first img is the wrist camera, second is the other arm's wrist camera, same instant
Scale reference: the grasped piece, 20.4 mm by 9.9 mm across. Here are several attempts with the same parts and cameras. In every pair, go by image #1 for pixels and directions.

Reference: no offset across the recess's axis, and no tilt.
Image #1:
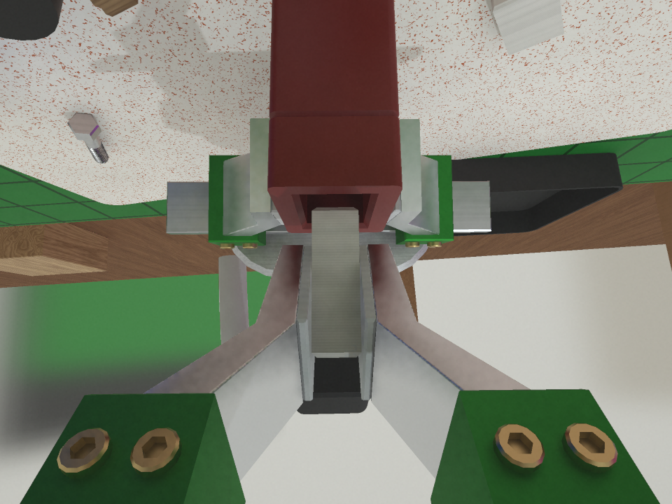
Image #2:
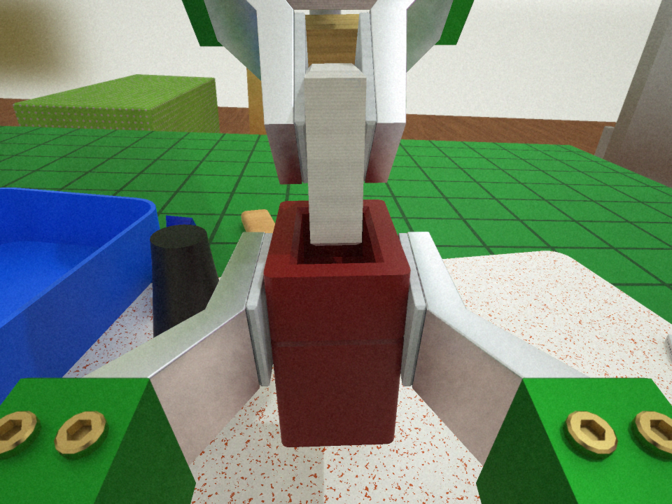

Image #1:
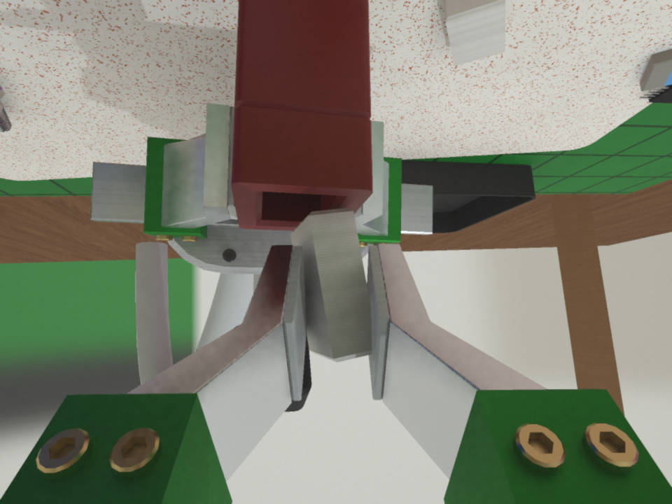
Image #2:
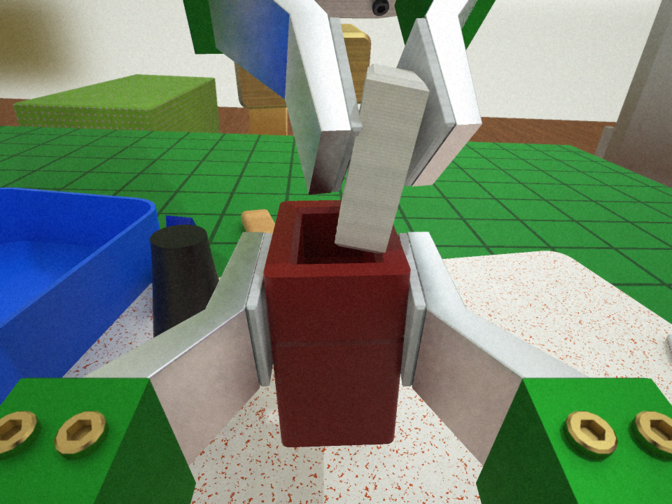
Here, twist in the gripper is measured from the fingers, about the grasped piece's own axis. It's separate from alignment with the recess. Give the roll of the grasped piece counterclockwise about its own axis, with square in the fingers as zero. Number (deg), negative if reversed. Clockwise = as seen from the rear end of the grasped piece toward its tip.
-17
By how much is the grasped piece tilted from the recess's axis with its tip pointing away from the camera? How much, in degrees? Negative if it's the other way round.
-3
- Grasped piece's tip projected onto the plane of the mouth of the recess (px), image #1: [318, 215]
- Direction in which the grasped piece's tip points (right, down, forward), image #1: [-0.17, -0.98, 0.10]

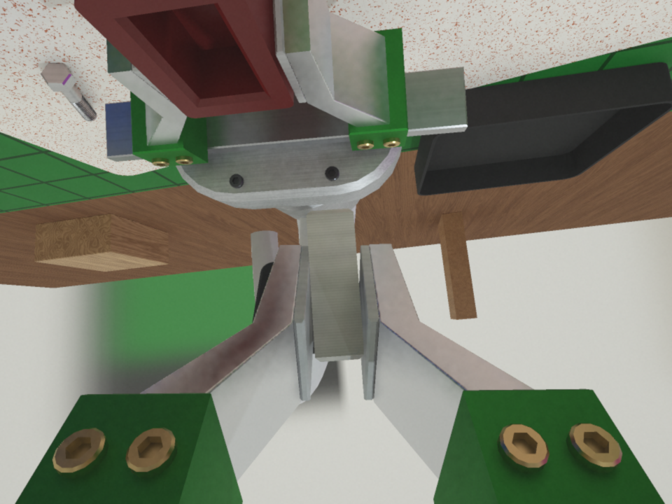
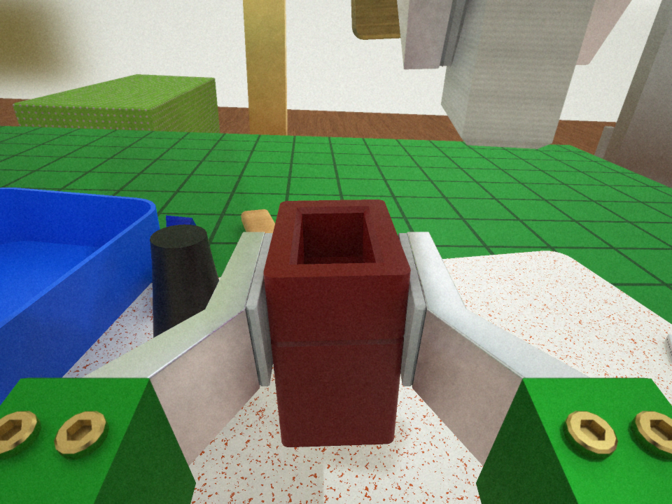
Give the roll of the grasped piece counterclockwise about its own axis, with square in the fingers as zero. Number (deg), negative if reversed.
0
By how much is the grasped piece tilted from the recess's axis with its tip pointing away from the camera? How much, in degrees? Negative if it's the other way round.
-2
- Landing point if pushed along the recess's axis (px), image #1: [326, 115]
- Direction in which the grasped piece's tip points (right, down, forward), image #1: [-0.07, -0.99, 0.13]

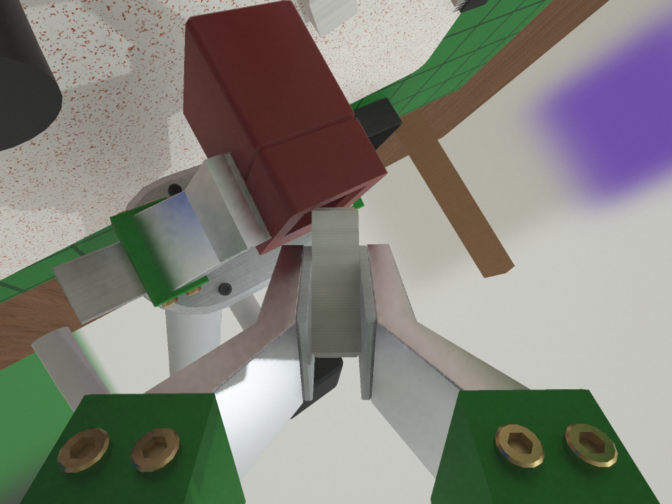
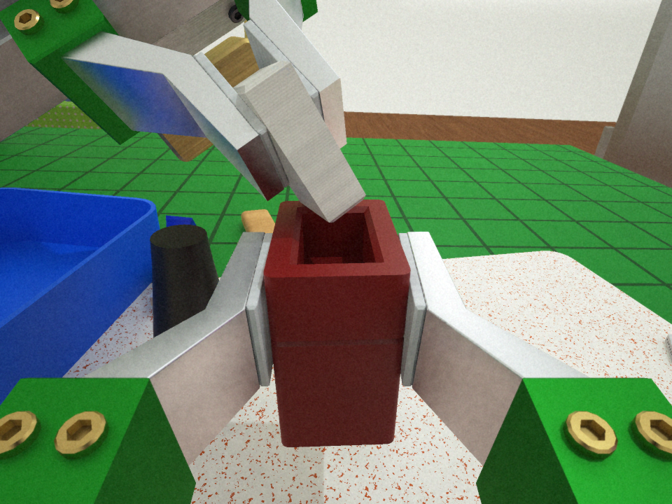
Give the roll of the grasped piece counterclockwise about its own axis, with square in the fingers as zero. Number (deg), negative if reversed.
0
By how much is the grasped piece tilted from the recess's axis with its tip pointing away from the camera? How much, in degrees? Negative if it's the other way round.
11
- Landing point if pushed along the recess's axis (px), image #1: [328, 207]
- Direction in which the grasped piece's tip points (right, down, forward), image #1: [-0.01, -0.98, 0.19]

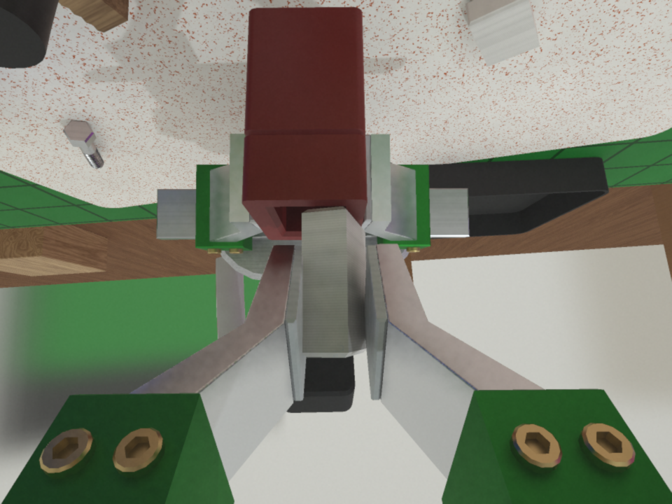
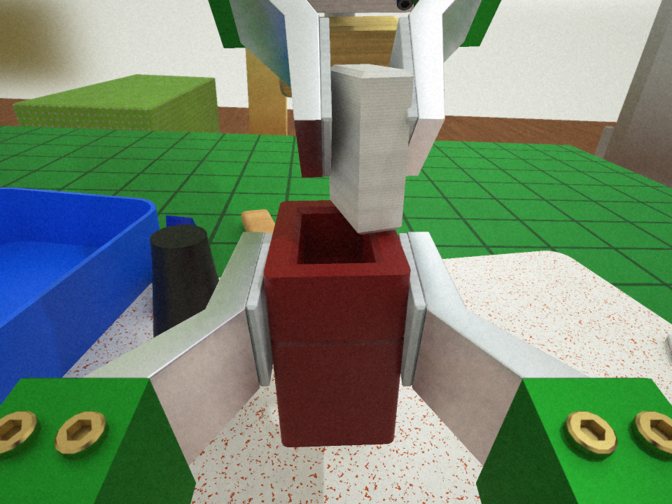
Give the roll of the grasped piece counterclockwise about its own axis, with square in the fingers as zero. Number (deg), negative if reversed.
15
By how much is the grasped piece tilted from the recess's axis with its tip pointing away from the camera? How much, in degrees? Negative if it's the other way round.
0
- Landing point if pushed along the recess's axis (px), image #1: [336, 216]
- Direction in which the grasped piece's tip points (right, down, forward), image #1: [-0.01, -0.98, 0.19]
